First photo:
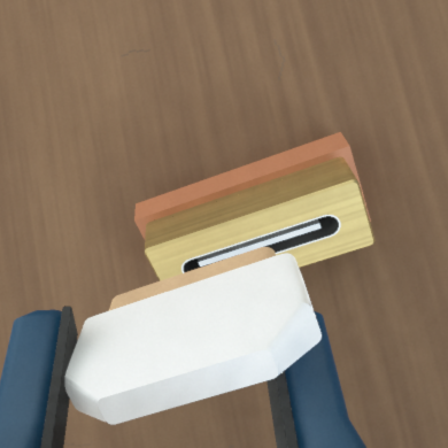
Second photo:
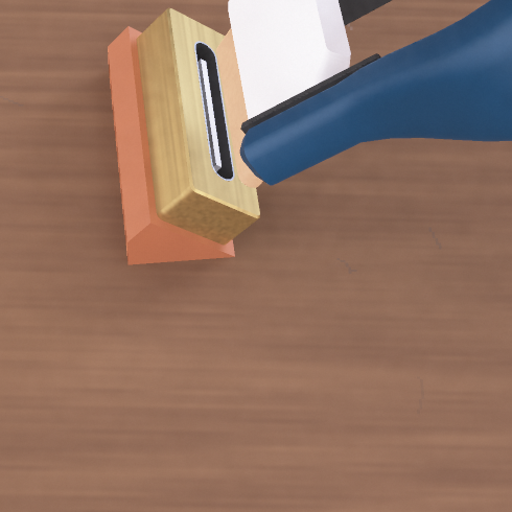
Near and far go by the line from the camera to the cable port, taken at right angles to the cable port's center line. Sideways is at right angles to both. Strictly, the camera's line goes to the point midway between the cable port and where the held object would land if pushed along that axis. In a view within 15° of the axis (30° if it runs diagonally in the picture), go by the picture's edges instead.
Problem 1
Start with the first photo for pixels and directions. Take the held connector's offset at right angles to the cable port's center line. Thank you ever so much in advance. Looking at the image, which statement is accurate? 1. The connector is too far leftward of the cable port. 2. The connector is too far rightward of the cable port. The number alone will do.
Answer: 1

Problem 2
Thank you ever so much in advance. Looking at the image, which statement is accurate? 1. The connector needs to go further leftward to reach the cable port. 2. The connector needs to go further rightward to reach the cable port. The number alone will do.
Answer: 2

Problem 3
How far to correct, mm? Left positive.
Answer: -13.4 mm

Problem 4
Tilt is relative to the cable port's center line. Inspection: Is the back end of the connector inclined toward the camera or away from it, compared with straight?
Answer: The back end is inclined 12° toward the camera.

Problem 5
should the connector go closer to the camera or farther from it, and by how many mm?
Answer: farther from the camera, 3.2 mm

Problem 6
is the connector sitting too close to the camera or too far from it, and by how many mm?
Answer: too close to the camera, 3.2 mm

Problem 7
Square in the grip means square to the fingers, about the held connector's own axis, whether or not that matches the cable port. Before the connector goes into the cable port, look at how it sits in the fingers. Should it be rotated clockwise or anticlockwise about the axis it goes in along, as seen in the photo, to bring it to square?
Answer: It should be rotated clockwise.

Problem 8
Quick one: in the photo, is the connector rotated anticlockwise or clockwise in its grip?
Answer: It's rotated anticlockwise in its grip.

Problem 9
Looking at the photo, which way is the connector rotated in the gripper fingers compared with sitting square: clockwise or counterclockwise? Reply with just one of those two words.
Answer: counterclockwise

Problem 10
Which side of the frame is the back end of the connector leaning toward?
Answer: Left

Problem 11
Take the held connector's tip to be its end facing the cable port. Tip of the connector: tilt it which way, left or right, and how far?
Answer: 2° to the left
